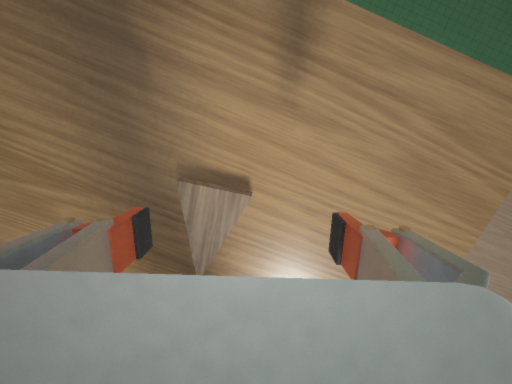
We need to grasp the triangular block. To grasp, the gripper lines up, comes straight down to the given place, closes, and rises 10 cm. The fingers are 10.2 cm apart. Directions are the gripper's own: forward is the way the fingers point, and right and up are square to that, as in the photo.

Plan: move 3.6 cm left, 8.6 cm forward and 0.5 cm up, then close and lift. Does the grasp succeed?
Yes.
